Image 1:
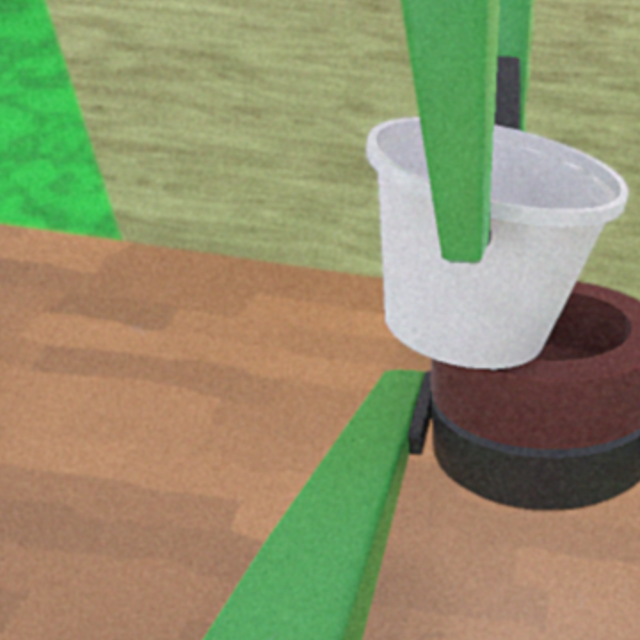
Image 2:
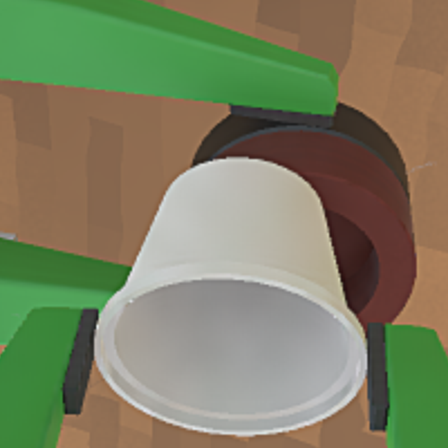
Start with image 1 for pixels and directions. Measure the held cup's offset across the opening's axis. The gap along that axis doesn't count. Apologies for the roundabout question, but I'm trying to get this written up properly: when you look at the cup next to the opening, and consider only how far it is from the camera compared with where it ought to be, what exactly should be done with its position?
Move it farther from the camera
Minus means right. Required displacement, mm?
-13.2 mm
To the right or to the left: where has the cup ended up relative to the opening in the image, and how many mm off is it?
To the left, 13.2 mm
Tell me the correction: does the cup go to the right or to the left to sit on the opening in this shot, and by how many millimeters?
To the right, 13.2 millimeters
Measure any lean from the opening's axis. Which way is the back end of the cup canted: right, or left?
It's canted right.
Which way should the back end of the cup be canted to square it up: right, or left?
It should be canted left.
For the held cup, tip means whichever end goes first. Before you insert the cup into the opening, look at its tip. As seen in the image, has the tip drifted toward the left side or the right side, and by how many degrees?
The left side, 10.8 degrees
